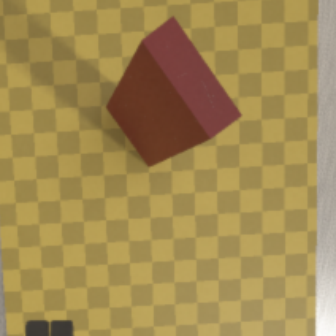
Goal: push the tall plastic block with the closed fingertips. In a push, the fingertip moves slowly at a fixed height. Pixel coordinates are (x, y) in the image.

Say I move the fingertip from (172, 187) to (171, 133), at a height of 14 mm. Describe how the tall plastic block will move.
It slides, and turns counterclockwise by about 30° (seen from above).
